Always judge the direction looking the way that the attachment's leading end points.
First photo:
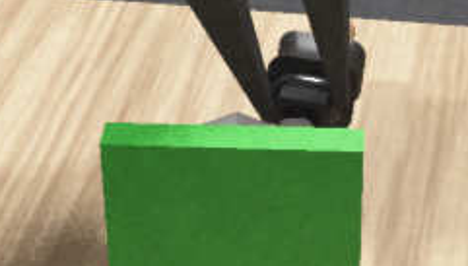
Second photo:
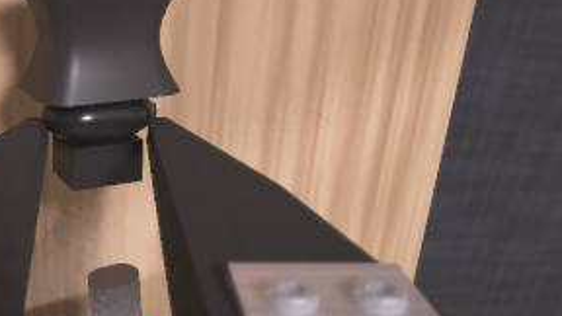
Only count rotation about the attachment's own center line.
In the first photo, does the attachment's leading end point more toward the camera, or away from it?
Toward
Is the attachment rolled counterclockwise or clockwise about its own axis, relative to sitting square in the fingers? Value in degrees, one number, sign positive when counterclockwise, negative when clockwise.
22
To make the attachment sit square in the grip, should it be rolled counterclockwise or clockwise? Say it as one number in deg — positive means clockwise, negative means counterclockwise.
22
